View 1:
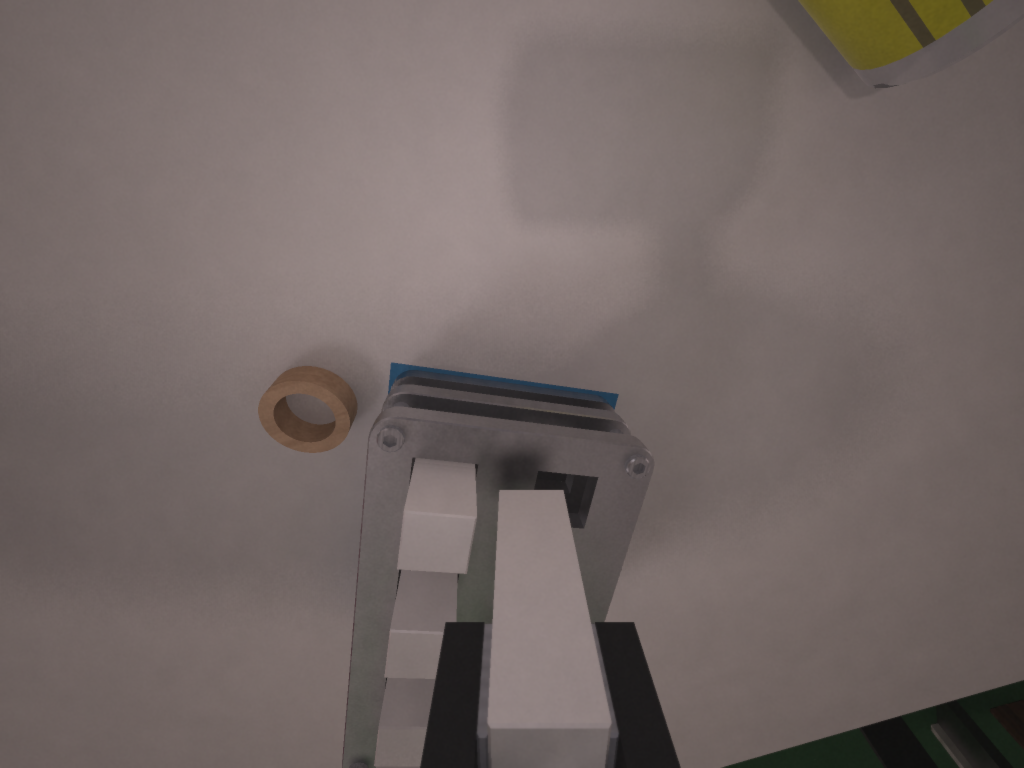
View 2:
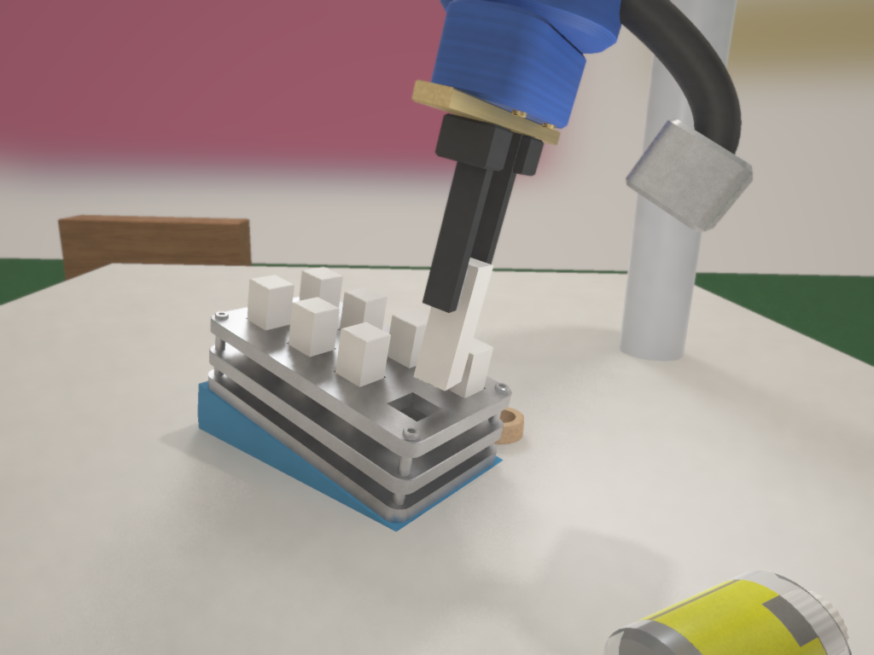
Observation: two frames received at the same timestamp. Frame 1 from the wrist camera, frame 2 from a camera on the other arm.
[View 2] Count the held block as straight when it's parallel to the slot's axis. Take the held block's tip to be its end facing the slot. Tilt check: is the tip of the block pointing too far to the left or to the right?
left
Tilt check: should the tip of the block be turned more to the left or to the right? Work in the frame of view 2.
right
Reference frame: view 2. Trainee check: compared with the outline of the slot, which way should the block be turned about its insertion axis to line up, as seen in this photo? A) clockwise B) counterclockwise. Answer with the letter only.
A
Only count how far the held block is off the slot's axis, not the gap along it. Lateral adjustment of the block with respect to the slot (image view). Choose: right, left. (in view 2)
Left
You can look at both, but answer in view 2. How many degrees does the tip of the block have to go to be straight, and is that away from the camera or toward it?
5°, away from the camera
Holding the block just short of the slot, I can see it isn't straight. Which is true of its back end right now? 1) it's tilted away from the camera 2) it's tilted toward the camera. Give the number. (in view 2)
1
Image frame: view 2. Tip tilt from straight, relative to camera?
5° toward the camera.
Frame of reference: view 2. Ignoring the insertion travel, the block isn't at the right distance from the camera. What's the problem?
It's too far from the camera.
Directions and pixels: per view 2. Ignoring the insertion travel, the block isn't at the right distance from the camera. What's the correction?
Bring it closer to the camera.
